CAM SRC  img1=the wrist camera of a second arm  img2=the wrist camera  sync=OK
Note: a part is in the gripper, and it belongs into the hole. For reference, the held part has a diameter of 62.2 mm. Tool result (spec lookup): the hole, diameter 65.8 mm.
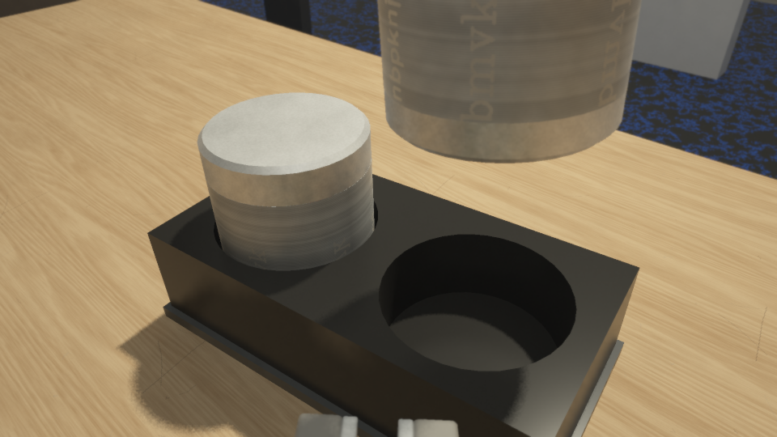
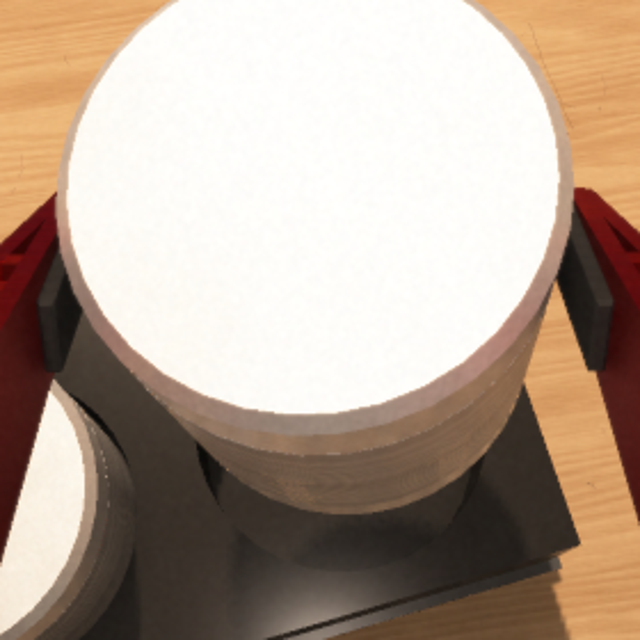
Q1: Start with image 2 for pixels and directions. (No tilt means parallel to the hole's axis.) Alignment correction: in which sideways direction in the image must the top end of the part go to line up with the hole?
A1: Right

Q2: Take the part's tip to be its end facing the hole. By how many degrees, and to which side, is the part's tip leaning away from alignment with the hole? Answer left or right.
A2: 5 degrees, right

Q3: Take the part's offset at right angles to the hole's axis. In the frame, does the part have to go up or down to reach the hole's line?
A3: It has to go down in the frame.

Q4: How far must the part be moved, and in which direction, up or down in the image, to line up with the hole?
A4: 2 mm down

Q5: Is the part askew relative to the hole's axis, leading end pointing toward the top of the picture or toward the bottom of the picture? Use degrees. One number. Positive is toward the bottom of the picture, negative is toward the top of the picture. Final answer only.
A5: 1
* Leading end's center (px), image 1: [499, 115]
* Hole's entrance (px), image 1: [475, 293]
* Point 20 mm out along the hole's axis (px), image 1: [480, 247]
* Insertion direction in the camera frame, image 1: [0.02, 0.81, 0.59]
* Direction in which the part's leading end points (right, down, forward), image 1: [0.06, 0.85, 0.53]
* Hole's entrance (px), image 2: [340, 420]
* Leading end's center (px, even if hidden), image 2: [346, 334]
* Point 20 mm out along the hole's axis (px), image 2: [342, 401]
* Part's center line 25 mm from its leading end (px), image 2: [336, 290]
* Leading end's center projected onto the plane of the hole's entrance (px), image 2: [341, 410]
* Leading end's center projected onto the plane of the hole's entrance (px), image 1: [481, 290]
